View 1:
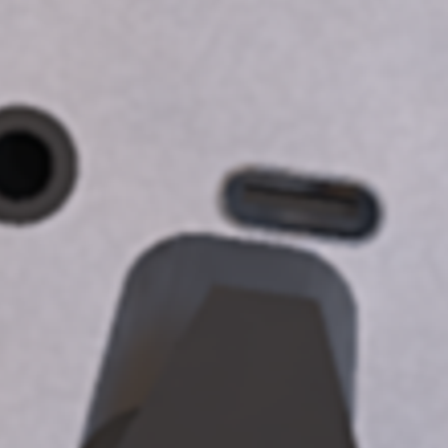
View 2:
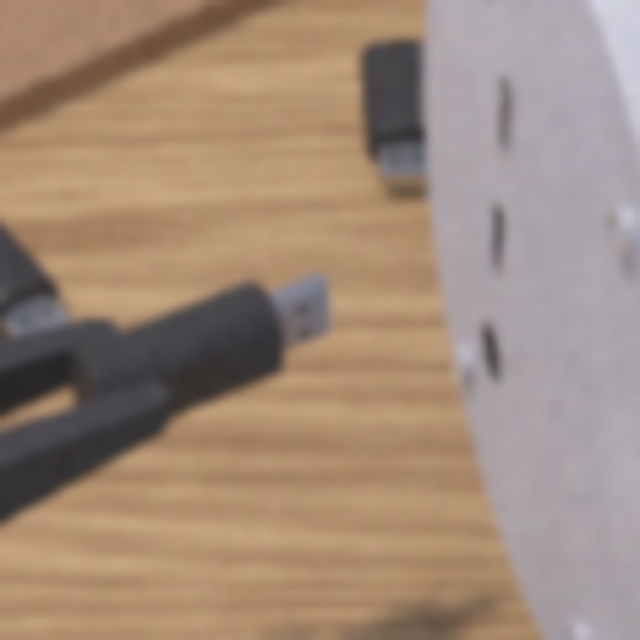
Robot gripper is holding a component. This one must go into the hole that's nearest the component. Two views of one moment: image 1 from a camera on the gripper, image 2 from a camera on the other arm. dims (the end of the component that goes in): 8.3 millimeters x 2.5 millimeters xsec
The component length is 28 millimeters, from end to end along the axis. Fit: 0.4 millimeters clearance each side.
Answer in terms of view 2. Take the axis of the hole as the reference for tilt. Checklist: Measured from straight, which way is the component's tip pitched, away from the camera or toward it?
The tip is pitched 11.0° away from the camera.
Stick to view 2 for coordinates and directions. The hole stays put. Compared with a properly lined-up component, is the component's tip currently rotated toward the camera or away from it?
The tip is rotated 11.0° away from the camera.
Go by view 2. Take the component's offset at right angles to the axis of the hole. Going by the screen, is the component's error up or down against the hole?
The error is down on the screen.
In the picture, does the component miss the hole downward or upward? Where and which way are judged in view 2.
It misses downward in the picture.
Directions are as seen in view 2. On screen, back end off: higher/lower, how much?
Lower, 11.1°
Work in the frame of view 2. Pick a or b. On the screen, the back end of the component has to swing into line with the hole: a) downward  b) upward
b
